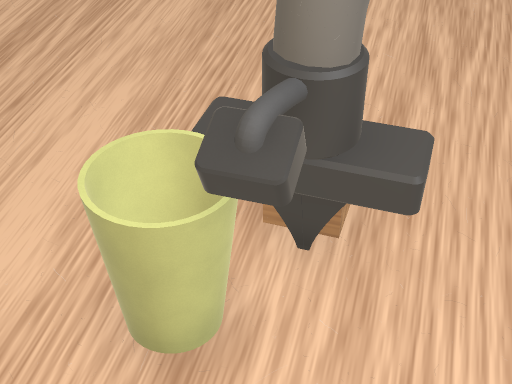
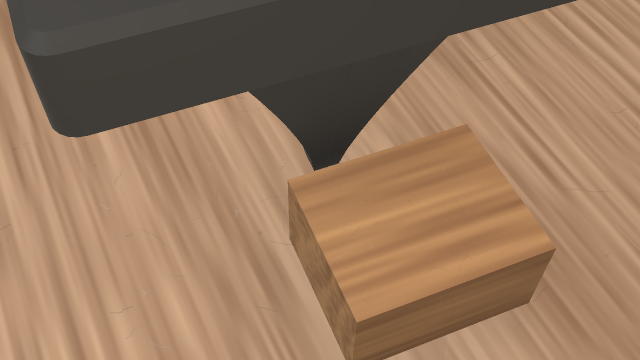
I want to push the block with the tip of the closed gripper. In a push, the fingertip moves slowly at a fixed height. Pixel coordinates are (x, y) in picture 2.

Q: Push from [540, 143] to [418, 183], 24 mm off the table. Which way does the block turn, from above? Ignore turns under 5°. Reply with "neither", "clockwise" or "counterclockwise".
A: counterclockwise

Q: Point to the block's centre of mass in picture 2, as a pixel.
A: [411, 242]
